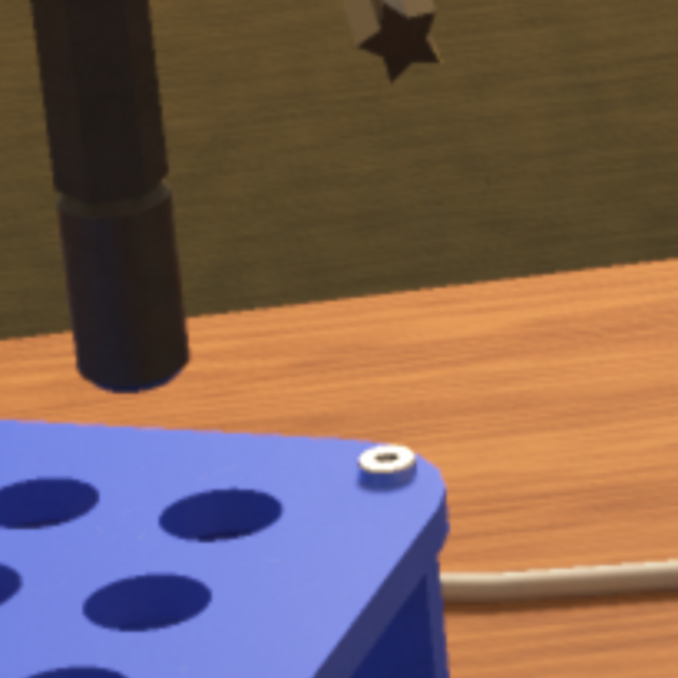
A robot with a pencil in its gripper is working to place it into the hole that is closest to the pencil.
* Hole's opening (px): (147, 602)
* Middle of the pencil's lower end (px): (135, 376)
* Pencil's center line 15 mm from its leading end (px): (110, 171)
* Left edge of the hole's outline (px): (82, 610)
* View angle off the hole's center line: 65°
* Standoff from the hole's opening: 16.5 mm
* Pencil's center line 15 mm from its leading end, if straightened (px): (111, 170)
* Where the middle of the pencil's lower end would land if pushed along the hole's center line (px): (161, 594)
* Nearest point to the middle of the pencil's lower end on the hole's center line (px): (120, 383)
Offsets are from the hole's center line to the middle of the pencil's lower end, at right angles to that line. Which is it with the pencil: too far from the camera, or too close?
Too far from the camera, 1.0 mm.
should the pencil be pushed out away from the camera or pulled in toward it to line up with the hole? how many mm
pulled in toward the camera, 1.0 mm
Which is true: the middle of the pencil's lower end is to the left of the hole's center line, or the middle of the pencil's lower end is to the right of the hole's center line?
Right
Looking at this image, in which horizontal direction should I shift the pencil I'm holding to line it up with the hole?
To the left.
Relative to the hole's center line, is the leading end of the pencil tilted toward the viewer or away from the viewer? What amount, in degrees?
1° away
